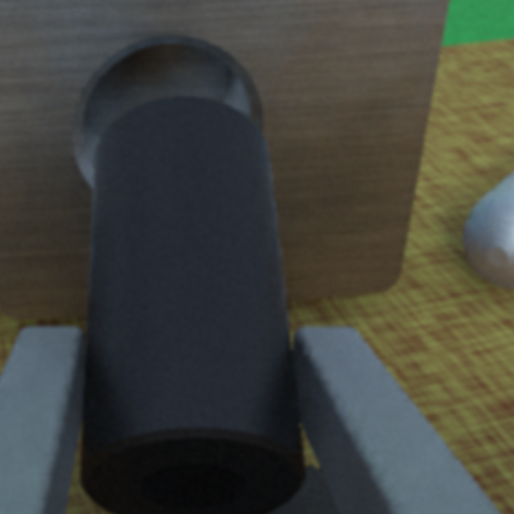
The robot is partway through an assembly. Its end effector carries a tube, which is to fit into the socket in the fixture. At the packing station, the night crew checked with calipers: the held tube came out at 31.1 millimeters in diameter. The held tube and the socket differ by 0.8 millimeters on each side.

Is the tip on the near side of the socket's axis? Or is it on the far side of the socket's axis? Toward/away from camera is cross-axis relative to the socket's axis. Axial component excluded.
Far side
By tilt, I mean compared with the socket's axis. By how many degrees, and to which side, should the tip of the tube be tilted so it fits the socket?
12° to the left
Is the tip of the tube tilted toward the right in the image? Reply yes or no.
yes
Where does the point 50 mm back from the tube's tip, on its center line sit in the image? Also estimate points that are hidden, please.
(189, 411)
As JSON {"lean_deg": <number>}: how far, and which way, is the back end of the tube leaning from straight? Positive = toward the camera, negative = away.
{"lean_deg": -17}
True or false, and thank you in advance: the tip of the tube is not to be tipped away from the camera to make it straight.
False
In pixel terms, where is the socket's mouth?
(168, 133)
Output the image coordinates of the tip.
(181, 165)
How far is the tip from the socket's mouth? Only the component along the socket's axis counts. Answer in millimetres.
13.6 mm
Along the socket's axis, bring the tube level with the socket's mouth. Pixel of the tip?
(171, 135)
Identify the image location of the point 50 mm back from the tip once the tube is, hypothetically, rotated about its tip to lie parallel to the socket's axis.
(235, 324)
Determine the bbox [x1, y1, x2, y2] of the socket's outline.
[83, 46, 252, 210]
